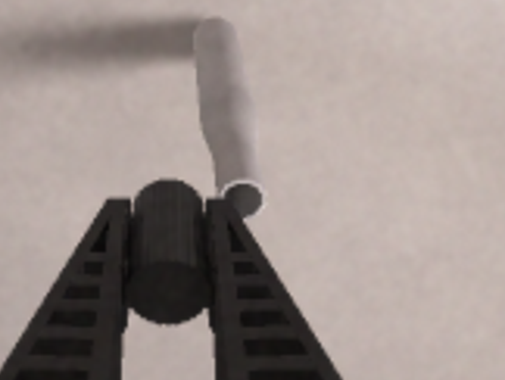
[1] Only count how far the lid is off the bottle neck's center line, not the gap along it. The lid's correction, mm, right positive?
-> 18.0 mm
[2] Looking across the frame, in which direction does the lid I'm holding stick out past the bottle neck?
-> To the left.
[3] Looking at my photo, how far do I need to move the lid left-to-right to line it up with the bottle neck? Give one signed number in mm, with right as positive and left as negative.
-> +18.0 mm
